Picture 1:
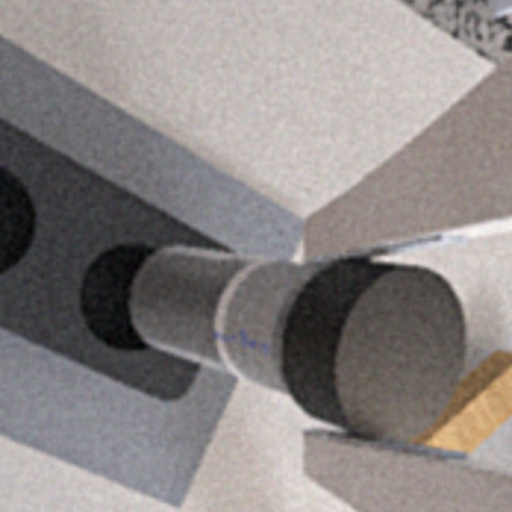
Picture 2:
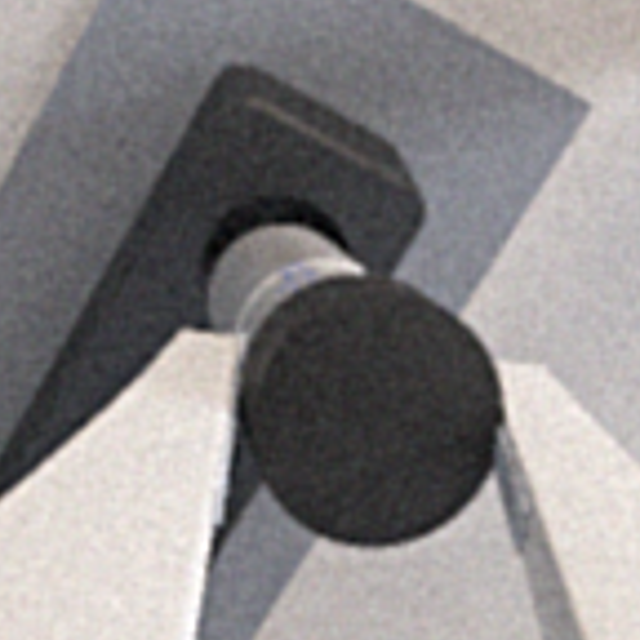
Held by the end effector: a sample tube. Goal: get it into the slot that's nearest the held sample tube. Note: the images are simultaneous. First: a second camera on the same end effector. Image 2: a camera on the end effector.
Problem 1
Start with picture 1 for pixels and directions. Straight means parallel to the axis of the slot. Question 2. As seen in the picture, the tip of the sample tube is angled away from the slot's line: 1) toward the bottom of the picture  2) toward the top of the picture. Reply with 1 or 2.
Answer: 2
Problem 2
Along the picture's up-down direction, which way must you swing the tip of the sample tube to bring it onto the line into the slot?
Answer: Downward
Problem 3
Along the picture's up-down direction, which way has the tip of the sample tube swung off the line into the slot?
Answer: Upward
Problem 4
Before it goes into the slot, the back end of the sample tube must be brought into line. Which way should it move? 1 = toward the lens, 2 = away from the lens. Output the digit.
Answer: 1
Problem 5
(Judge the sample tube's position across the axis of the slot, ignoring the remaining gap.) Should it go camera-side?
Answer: Yes.
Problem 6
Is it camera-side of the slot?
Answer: No.
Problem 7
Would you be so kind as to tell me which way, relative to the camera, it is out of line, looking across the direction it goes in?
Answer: Away from the camera
